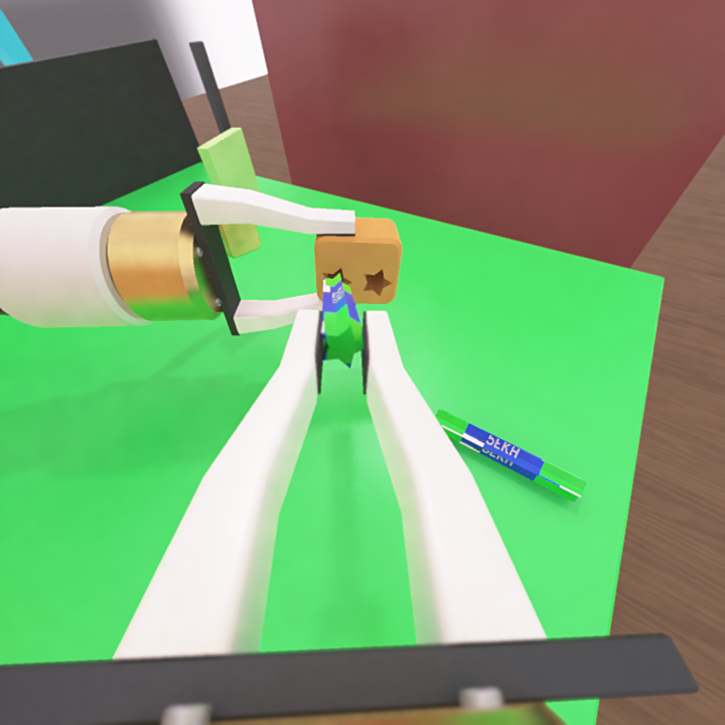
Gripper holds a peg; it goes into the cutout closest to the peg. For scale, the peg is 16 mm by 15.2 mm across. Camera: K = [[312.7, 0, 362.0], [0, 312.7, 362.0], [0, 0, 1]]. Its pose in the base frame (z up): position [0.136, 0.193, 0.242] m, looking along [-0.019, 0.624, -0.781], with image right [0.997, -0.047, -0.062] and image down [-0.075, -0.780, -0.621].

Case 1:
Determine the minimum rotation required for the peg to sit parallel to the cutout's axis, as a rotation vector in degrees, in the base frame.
[18, -1, -5]
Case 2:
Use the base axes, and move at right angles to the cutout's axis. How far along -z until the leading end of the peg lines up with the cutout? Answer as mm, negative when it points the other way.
3.7
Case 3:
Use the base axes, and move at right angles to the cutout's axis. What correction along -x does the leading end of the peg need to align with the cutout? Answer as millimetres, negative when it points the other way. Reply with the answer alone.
0.3
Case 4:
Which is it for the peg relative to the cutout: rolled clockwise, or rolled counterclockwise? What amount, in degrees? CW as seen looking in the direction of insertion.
0°
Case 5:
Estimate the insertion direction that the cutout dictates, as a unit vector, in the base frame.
[0.00, 0.99, -0.13]
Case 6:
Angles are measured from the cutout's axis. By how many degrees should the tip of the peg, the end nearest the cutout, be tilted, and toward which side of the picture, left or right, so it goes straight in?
2° to the right
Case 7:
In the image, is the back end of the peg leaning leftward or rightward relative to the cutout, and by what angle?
Rightward, 2°
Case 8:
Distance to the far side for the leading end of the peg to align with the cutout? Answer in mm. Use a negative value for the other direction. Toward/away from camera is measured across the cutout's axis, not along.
3.7
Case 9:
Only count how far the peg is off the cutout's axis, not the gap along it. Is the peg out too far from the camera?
No
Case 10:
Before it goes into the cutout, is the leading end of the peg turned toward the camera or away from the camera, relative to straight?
away
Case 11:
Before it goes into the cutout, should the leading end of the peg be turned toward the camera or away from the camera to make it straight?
toward
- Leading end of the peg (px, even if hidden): (335, 286)
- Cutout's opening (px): (336, 282)
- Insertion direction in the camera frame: [-0.04, -0.70, 0.72]
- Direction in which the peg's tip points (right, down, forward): [-0.10, -0.42, 0.90]
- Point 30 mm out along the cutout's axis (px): (335, 309)
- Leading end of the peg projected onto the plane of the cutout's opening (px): (335, 276)
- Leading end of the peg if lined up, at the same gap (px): (335, 291)
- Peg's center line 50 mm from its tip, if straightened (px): (333, 339)
